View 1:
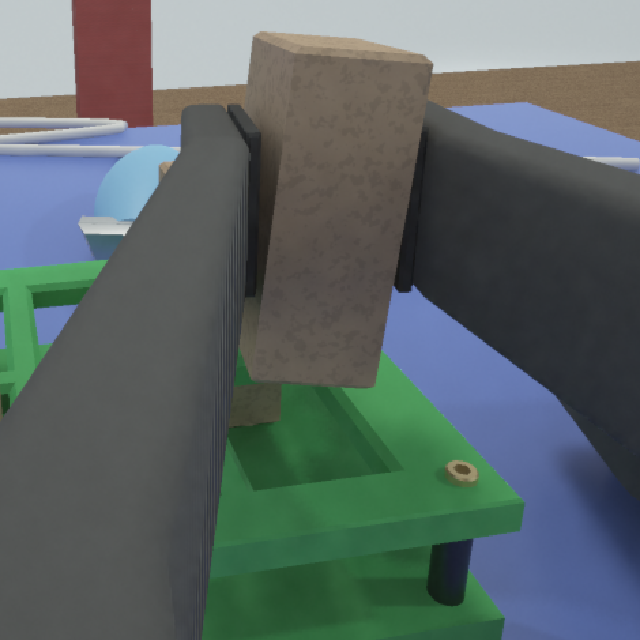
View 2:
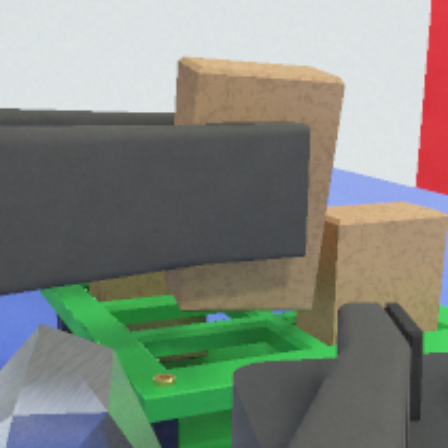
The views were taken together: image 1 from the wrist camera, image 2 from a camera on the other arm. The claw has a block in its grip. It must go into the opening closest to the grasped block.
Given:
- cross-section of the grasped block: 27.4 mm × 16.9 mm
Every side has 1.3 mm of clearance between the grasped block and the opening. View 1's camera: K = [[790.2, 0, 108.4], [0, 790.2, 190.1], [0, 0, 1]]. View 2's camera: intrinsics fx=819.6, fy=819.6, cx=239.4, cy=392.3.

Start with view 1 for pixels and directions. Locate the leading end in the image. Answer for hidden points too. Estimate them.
(288, 343)

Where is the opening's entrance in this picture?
(283, 410)

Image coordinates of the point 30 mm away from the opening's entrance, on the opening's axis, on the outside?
(292, 227)

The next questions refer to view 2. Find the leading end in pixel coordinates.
(236, 297)

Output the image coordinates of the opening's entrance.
(221, 342)

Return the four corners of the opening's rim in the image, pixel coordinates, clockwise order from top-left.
(140, 337), (265, 321), (305, 347), (170, 366)

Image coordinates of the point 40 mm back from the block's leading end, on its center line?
(257, 97)

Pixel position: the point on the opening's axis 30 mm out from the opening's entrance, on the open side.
(221, 200)

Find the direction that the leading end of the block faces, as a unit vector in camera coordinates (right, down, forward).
[-0.10, 0.88, 0.46]

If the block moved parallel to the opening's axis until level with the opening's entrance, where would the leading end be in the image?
(235, 342)

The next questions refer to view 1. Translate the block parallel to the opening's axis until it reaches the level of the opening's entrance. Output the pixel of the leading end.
(286, 399)

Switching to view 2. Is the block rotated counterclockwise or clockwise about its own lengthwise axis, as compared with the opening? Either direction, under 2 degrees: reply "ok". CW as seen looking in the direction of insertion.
Clockwise

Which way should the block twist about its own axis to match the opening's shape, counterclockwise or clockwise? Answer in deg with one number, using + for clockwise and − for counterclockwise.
-8

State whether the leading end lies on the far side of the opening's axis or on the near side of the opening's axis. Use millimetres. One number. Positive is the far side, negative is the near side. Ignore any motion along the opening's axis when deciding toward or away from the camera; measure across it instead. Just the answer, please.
-0.2

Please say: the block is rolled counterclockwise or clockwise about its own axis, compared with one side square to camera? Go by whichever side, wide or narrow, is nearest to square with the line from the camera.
Counterclockwise

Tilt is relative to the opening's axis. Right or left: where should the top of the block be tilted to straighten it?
left

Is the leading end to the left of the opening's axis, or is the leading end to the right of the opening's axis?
Right

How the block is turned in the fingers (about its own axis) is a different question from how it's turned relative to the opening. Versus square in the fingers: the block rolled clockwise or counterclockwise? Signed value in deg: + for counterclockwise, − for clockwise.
0

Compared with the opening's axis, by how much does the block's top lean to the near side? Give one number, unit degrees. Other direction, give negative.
5

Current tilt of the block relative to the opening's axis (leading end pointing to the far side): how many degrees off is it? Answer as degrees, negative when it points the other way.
5

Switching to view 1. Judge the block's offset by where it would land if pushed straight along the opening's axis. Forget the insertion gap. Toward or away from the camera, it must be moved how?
Toward the camera

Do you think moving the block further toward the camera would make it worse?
No
